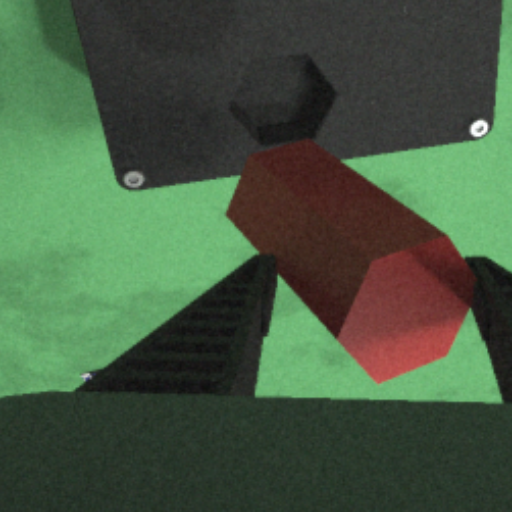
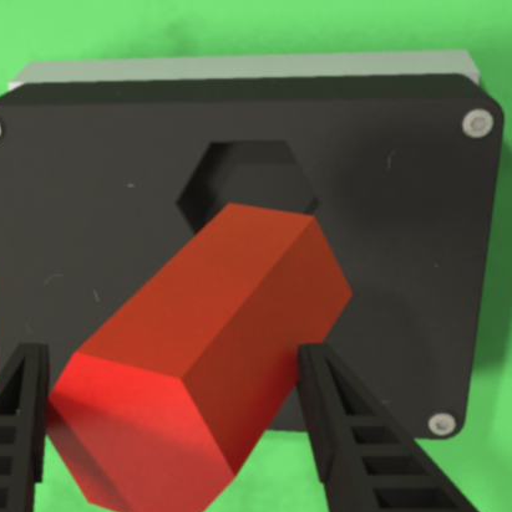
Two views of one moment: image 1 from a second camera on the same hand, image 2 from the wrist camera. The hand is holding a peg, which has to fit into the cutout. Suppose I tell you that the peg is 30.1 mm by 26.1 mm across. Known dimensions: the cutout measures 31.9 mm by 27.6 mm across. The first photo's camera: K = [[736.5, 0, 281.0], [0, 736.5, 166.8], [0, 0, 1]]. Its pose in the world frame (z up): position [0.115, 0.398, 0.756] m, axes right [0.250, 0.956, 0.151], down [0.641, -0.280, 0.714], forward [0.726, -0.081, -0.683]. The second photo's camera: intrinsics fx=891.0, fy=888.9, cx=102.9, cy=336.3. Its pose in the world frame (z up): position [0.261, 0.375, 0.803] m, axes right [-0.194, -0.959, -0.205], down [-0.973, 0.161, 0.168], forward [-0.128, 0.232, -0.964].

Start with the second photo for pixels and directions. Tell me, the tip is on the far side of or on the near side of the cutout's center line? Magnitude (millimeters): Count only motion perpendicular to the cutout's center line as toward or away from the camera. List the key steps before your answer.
The second photo: tip at (267, 277), cutout at (247, 203)
The first photo: tip at (284, 197), cutout at (283, 102)
Let g be the gap along the axis, d the offset away from the second photo's camera, and s the offset to the right in the second photo
s ≈ 6.2 mm
In the second photo it looks 12.0 mm out along the axis: 0.27 g + 0.96 d - 0.05 s = 12.0
In the first photo it looks 21.4 mm out along the axis: 0.47 g - 0.84 d - 0.26 s = 21.4
Solving: g = 47.8 mm, d = -0.6 mm
Answer: Near side, 0.6 mm
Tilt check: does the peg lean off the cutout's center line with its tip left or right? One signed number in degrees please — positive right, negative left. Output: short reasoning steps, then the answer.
Tip at (267, 277)
50 mm back along its center line: (138, 436)
If it were straight, that would be at (254, 413)
The difference has a component of 112.5 px left
At about 7.67 px/mm, that's 112.5 / 7.67 = 14.7 mm
Its rear end leans asin(14.7 / 50) = 17° that way, so its tip points right
Answer: +17
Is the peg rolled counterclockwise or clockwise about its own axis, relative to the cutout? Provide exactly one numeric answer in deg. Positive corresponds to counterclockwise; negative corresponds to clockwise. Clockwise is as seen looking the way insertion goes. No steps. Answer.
-2
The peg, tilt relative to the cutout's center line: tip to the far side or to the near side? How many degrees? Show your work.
Tip at (267, 277)
50 mm back along its center line: (138, 436)
If it were straight, that would be at (254, 413)
The difference has a component of 52.5 px to the far side
At about 6.6 px/mm, that's 52.5 / 6.6 = 8.0 mm
Its rear end leans asin(8.0 / 50) = 9° that way, so its tip points to the near side
Answer: Near side, 9°
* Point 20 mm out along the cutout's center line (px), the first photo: (293, 136)
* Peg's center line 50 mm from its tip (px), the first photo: (404, 304)
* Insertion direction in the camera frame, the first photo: [-0.13, -0.53, 0.84]
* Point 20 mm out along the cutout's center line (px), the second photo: (241, 230)
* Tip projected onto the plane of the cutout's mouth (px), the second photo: (275, 204)
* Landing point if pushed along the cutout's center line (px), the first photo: (261, 105)
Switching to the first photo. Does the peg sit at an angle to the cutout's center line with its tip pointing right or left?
Left
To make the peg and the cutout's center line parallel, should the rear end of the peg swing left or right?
Left
